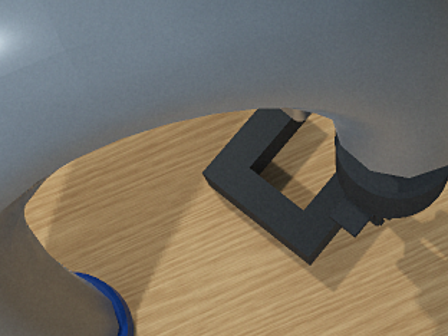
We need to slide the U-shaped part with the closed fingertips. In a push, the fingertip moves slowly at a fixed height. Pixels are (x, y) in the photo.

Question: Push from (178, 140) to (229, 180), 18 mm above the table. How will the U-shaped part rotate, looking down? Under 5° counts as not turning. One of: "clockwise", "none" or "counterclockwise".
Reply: counterclockwise
